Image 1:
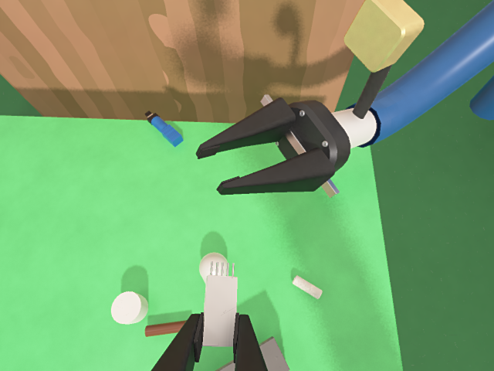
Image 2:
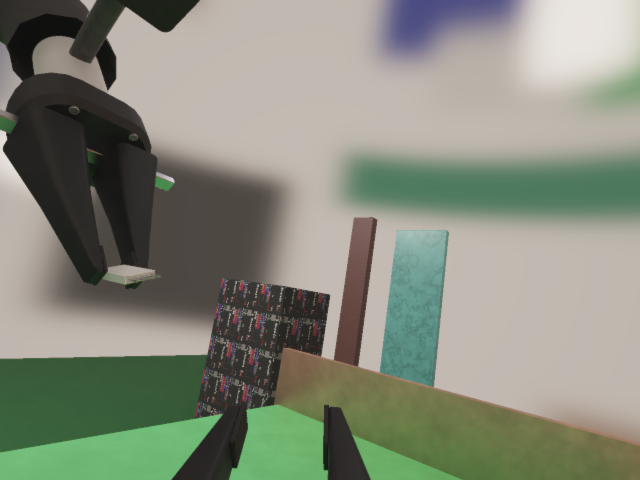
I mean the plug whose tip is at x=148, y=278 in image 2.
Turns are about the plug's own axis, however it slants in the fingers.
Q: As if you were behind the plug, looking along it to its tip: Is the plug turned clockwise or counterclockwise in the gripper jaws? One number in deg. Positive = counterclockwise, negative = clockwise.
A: -19.6

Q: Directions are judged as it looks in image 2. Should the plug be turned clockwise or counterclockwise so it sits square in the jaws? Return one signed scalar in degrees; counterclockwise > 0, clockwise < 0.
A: -19.6
